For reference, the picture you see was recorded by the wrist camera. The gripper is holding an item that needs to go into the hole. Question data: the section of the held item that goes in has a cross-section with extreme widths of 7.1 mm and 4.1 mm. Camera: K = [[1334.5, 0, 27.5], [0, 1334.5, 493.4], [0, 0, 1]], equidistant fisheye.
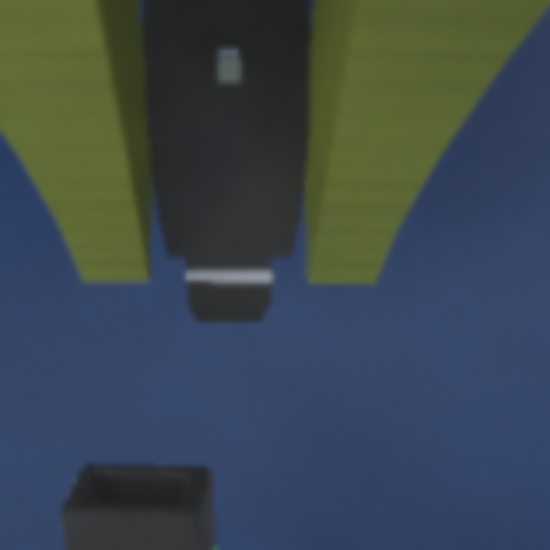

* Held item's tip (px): (228, 317)
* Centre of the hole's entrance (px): (137, 487)
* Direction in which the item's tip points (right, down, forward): [0.05, 0.91, 0.42]
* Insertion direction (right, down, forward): [0.12, 0.86, 0.49]
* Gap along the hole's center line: 0.0089 m
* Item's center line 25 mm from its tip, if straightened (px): (207, 28)
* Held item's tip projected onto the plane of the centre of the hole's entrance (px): (233, 410)
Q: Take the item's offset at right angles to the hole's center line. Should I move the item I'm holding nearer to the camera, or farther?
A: I should move it nearer.
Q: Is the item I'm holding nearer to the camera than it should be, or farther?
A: It's farther than it should be.
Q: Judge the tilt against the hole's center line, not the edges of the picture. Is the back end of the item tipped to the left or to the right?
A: right
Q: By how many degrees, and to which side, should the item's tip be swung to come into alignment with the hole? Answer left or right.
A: 4 degrees, right
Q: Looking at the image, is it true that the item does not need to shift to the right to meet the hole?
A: Yes
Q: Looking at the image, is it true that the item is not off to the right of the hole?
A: No
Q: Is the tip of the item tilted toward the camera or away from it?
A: toward
